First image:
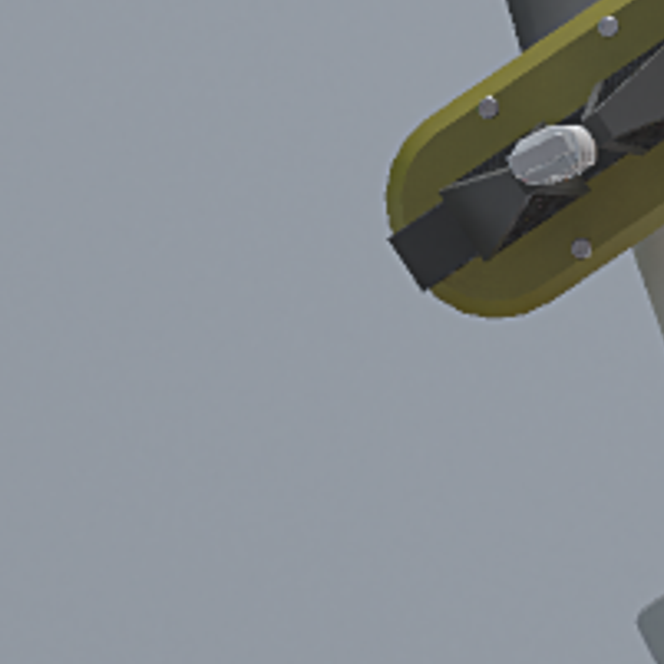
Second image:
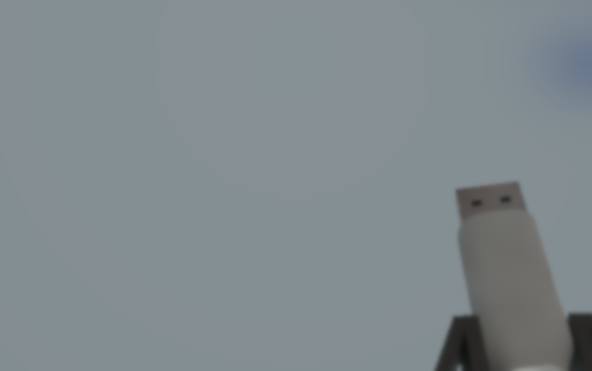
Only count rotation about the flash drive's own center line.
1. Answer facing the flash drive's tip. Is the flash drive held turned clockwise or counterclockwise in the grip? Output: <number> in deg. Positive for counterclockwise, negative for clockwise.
-9
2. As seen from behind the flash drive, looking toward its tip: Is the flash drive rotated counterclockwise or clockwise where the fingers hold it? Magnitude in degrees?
9° counterclockwise
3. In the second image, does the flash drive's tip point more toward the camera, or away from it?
away
